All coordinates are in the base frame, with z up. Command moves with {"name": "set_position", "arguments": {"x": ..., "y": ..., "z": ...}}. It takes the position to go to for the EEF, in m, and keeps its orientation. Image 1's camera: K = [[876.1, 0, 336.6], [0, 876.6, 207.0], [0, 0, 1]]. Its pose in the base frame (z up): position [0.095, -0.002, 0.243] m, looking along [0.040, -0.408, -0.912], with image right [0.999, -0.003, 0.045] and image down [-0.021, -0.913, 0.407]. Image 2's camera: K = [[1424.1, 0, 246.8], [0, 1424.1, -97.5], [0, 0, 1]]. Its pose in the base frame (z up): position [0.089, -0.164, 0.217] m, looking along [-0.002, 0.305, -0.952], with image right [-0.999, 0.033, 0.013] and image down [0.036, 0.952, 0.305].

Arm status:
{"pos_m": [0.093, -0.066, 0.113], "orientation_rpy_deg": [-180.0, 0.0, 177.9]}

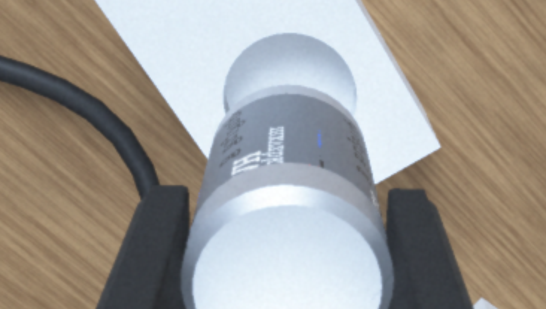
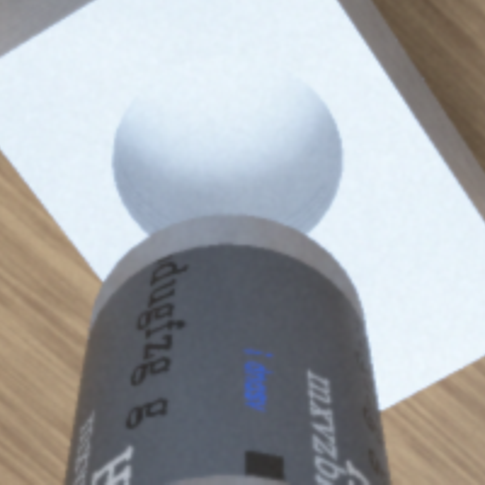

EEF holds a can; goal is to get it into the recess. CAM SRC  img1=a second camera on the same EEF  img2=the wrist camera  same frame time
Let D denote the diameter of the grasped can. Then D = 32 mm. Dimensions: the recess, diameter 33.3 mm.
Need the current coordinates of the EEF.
[0.093, -0.066, 0.113]

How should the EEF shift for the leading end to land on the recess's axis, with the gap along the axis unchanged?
{"name": "set_position", "arguments": {"x": 0.093, "y": -0.066, "z": 0.113}}
